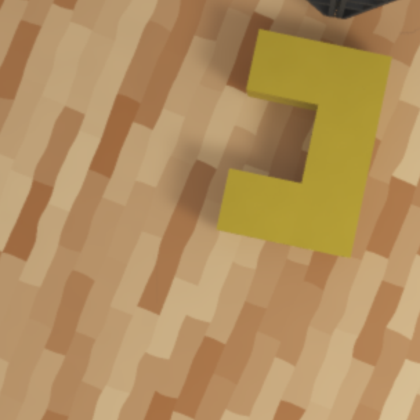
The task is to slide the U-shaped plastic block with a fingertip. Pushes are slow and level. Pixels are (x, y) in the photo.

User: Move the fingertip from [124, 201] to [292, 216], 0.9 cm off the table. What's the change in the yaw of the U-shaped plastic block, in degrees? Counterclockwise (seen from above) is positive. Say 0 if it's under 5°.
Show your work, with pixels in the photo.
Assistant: In the photo, it goes mostly right.
The center of mass is at [312, 146].
The push's line passes below the center of mass.
Pushing right, below the center of mass, turns it counterclockwise.
Answer: 28
